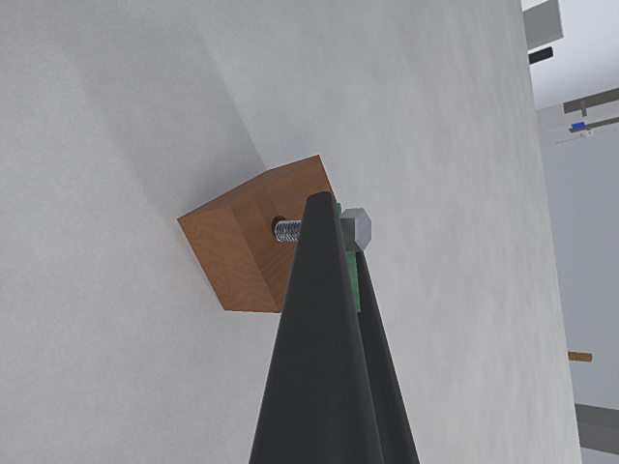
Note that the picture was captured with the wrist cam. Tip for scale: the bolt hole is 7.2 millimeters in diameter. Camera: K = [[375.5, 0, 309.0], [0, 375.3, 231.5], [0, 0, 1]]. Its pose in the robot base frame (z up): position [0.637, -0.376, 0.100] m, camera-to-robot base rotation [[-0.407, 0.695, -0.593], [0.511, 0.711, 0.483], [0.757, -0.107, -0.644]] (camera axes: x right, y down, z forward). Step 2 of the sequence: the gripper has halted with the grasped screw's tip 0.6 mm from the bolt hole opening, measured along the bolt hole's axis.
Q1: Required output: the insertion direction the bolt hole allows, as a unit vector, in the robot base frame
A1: [0.00, 0.00, -1.00]
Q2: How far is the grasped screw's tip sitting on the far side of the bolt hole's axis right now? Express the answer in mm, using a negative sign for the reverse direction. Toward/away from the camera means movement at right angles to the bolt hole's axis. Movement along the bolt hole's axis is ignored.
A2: -1
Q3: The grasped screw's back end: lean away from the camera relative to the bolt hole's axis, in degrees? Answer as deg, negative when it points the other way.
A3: +8
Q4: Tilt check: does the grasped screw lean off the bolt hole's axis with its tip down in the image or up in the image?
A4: up
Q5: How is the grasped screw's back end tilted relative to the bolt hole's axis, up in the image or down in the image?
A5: down
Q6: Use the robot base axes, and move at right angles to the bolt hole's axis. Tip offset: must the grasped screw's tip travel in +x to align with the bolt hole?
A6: no
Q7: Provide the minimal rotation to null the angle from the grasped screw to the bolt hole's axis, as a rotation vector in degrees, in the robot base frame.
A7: [10, 3, 0]
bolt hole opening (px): [280, 227]
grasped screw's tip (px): [280, 231]
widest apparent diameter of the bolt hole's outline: 25 px
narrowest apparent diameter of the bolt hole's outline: 18 px
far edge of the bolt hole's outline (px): [289, 226]
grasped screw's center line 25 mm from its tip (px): [362, 229]
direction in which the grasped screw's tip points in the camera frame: [-0.85, 0.01, 0.52]
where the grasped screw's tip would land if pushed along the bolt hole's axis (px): [278, 231]
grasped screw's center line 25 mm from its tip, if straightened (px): [354, 219]
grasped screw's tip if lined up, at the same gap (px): [282, 227]
